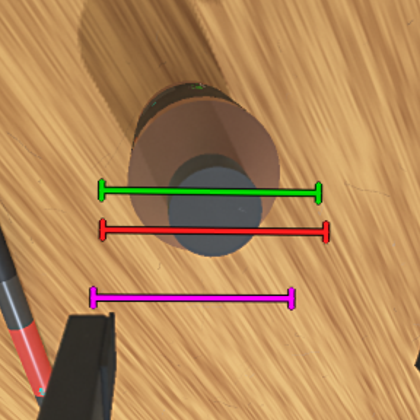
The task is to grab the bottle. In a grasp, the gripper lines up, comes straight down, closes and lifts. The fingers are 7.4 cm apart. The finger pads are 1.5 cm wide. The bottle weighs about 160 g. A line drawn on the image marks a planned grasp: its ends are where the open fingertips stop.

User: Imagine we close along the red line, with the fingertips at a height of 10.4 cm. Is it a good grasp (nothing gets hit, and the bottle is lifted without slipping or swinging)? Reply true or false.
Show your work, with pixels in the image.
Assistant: Open fingertips: [102, 229] and [326, 232]
Way in: clear.
The fingers overlap it by 1.2 cm from their tips.
Width at the pads: 2.6 cm
Once gripped, the pads press on it about 10° from head-on.
Weight: about 160 g
Center of mass: [196, 160], 0.9 cm horizontally from the middle of where it's gripped
The pads can hold that.
Answer: true
